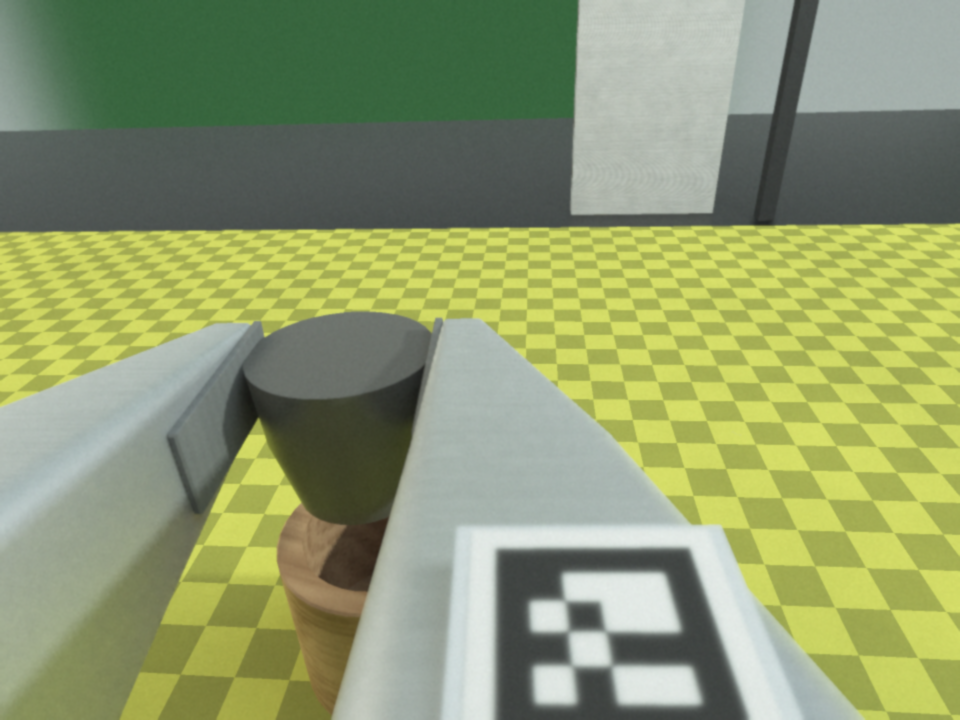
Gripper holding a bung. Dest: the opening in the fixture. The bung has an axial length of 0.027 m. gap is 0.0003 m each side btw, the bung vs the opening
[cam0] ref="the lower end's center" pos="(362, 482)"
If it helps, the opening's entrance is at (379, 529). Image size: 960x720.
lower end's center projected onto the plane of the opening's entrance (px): (370, 529)
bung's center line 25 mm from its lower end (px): (343, 361)
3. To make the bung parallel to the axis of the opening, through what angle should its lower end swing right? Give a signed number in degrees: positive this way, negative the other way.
1
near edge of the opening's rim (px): (389, 588)
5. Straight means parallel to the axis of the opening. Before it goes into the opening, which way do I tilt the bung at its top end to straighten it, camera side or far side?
Camera side
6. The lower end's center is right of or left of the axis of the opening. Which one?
left
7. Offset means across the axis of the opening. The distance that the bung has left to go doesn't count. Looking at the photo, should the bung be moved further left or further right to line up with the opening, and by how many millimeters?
Further right, 1.8 mm
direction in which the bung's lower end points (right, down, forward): [0.03, 0.88, 0.47]
